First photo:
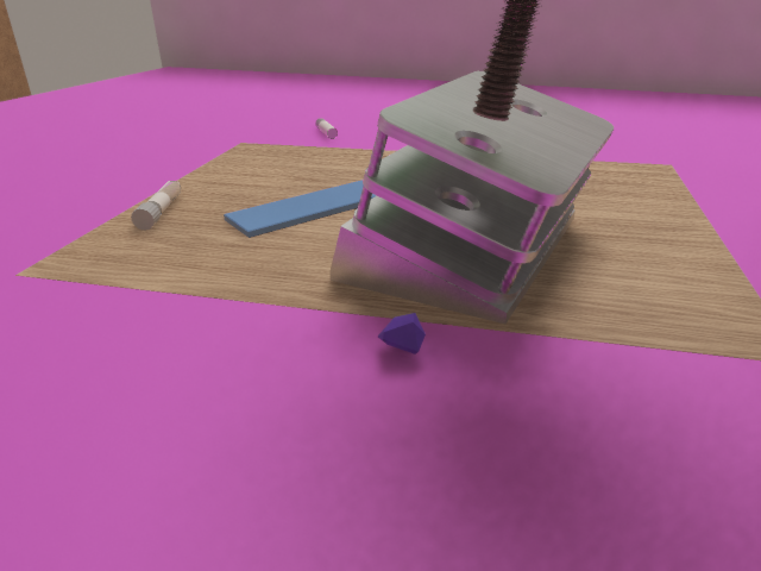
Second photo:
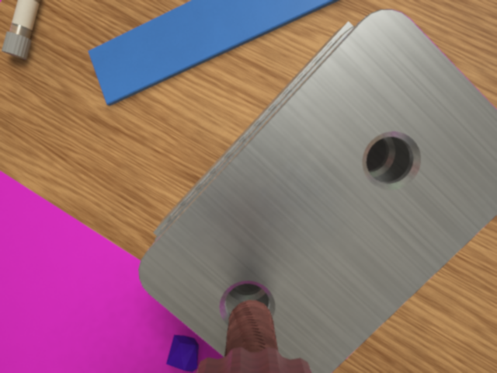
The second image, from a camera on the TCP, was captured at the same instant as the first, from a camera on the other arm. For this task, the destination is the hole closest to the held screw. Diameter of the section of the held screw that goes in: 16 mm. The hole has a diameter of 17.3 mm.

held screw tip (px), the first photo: [490, 116]
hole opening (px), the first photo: [478, 141]
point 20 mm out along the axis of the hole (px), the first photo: [495, 96]
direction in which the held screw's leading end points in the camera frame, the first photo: [-0.20, 0.87, 0.46]
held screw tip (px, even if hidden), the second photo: [251, 321]
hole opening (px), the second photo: [247, 307]
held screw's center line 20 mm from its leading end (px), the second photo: [251, 342]
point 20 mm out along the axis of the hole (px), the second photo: [247, 333]
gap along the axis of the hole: 12 mm
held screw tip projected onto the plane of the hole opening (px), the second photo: [250, 306]
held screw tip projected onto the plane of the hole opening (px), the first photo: [480, 141]
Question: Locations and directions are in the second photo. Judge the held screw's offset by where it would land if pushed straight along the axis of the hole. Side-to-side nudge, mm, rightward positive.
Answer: -1 mm
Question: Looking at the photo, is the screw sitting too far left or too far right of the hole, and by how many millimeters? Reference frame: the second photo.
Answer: Too far right, 1 mm
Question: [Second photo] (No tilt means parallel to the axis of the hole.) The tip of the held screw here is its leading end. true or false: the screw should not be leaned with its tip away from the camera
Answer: true
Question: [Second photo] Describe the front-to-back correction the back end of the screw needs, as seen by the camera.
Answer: Leaning away from the camera
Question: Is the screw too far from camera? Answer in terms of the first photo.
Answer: Yes
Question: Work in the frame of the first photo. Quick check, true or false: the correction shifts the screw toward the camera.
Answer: True
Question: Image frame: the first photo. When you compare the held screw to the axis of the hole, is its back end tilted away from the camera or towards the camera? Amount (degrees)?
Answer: 7 degrees away
